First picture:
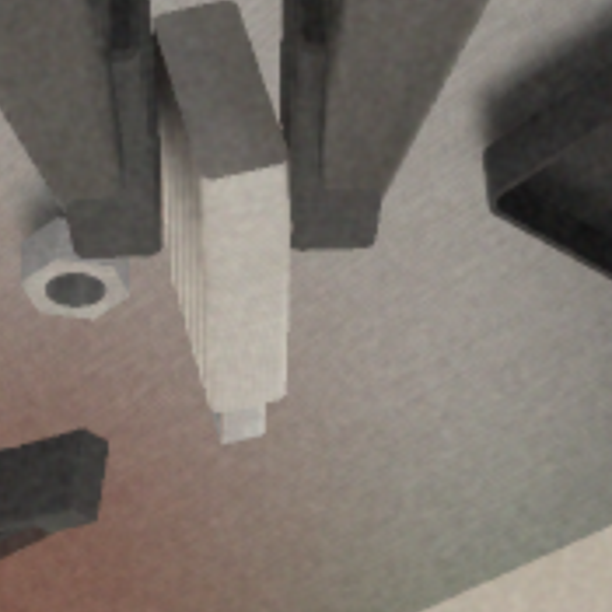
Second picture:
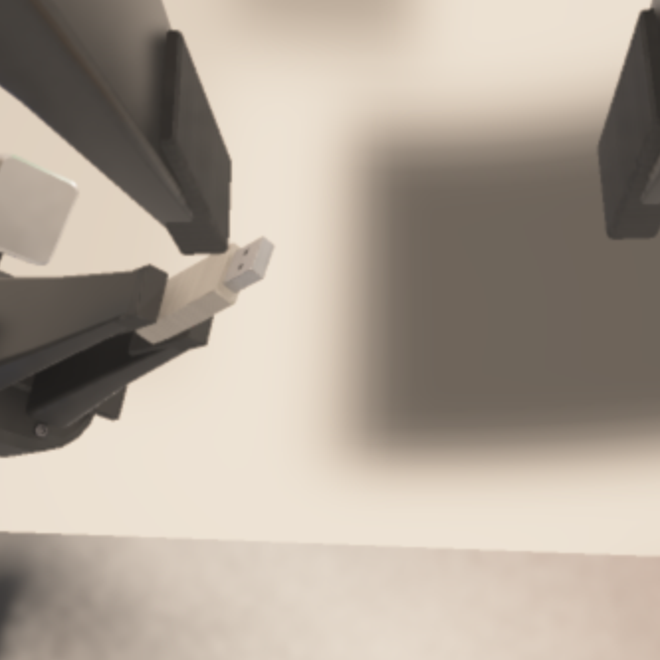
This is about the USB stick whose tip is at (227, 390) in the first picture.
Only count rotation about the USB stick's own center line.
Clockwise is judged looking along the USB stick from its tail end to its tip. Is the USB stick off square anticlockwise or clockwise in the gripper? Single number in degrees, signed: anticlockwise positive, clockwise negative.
13

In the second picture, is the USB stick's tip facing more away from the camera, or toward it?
Toward

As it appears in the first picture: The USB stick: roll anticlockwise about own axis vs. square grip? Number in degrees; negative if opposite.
13
